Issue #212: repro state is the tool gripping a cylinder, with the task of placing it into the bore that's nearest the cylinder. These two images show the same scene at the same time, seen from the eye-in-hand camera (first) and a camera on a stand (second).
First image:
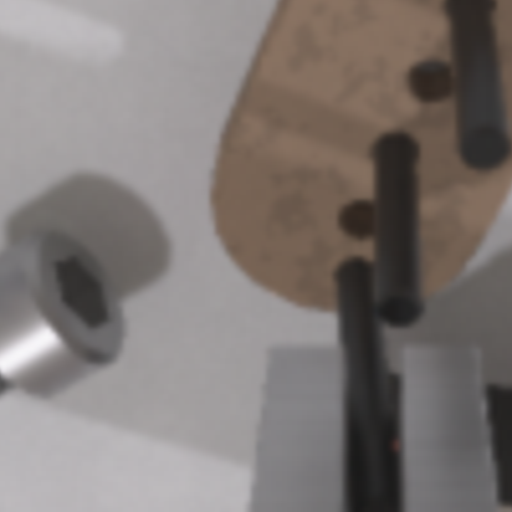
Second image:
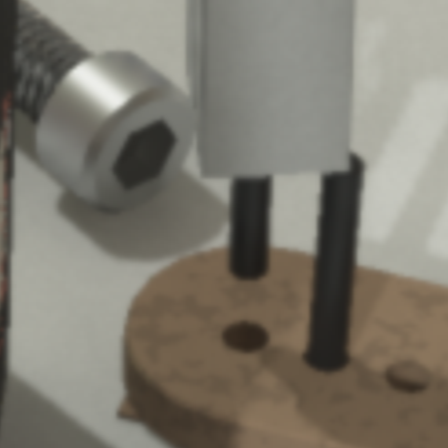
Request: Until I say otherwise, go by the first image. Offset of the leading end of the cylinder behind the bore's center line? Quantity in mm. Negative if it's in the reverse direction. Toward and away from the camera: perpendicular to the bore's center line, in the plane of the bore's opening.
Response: 0.2

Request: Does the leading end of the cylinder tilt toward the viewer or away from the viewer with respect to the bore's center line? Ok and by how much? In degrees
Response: 2 degrees toward

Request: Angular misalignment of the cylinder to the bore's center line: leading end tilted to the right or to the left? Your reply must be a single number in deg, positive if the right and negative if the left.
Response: -4

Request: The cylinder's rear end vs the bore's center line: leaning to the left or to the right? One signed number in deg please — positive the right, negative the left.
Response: 4

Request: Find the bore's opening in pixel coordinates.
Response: (361, 219)

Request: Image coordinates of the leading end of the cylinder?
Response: (355, 271)

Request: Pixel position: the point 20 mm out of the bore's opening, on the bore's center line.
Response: (360, 348)

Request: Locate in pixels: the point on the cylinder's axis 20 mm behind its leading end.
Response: (369, 417)

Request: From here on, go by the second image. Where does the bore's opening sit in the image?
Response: (245, 336)

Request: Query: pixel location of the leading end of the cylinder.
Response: (248, 269)

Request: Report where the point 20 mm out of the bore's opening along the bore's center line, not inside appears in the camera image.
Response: (257, 180)

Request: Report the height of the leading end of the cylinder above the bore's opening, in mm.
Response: 8.3

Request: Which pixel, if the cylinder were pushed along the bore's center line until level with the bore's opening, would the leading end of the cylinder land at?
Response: (243, 333)

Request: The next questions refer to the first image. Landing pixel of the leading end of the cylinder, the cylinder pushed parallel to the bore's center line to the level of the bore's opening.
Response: (356, 221)
